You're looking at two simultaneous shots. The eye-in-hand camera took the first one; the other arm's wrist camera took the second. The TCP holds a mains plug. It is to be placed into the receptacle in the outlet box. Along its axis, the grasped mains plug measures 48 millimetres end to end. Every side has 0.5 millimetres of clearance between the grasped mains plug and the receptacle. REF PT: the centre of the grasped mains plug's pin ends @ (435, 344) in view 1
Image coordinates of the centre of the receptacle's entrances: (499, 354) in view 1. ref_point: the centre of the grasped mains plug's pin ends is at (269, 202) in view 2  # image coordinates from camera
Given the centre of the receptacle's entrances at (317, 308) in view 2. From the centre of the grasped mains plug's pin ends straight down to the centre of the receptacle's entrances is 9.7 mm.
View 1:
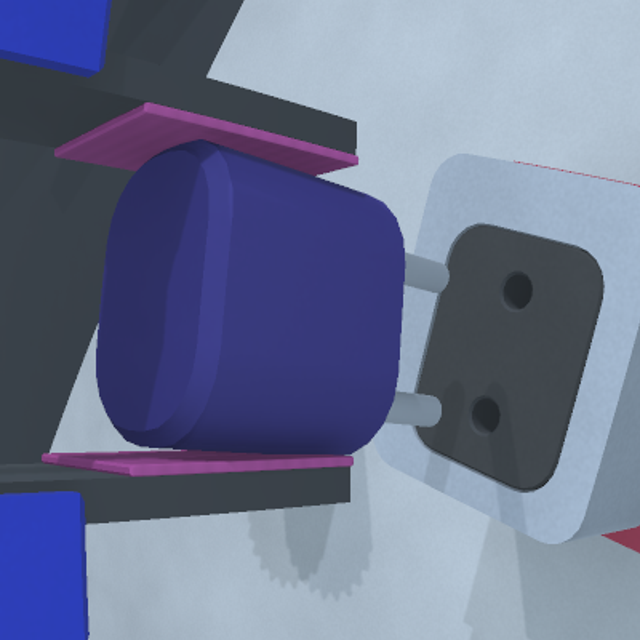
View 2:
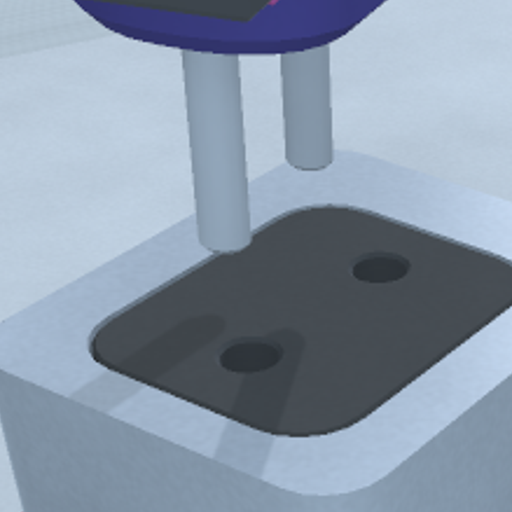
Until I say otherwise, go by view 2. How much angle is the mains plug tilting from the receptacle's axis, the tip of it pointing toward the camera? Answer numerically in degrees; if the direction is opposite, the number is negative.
3
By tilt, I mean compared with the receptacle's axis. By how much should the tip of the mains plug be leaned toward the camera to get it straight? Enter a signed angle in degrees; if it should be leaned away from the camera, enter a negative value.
-3°
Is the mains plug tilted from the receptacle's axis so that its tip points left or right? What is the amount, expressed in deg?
left, 3°
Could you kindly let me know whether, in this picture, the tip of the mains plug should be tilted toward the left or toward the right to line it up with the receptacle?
The tip should be tilted toward the right.
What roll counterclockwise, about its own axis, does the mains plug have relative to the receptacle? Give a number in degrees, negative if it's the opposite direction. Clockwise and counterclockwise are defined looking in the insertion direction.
17
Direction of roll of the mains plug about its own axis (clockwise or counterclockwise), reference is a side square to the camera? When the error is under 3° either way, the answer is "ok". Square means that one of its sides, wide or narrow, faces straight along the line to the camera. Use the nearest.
clockwise
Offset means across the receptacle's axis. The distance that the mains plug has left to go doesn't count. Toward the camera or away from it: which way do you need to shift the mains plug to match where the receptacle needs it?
Toward
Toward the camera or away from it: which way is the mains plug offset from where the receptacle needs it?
Away
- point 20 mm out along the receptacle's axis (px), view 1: (407, 346)
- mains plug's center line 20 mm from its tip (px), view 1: (333, 324)
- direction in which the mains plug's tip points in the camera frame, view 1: [0.65, 0.08, 0.76]
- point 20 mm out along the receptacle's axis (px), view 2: (297, 105)
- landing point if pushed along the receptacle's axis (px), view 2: (280, 296)
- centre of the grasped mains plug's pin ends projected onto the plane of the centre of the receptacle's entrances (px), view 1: (478, 348)
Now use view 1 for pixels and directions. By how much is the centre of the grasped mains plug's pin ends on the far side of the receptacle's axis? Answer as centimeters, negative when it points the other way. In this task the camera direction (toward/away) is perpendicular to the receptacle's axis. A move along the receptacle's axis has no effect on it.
0.41
